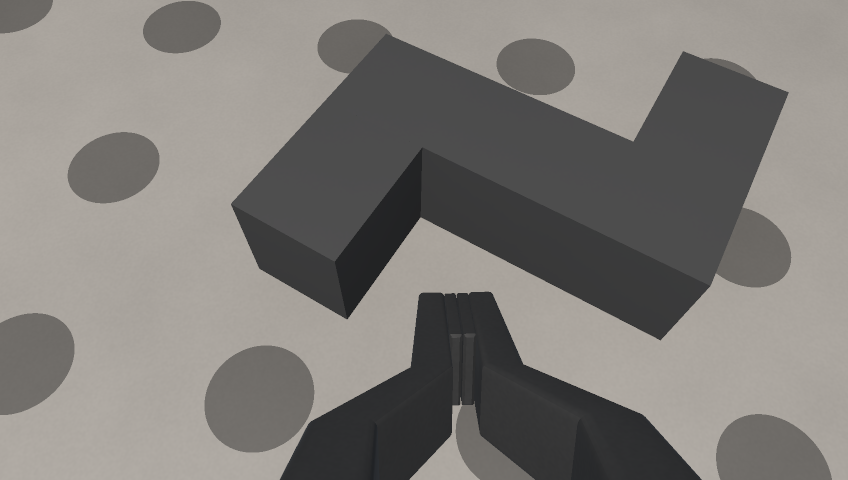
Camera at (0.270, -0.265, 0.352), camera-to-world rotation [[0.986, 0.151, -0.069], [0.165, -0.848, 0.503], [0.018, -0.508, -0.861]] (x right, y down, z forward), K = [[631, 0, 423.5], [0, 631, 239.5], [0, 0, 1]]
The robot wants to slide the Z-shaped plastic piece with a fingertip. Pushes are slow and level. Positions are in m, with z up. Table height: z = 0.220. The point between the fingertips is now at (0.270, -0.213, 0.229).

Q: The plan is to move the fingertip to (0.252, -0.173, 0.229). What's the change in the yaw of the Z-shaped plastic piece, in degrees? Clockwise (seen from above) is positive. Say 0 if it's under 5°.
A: 19

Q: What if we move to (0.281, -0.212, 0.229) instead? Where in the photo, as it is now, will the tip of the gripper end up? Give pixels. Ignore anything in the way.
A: (510, 331)

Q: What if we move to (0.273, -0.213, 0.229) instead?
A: (470, 328)

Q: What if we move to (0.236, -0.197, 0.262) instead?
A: (295, 142)

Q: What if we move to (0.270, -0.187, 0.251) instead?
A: (480, 163)

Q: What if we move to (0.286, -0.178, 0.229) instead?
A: (544, 200)

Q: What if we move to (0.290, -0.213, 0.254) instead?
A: (579, 288)
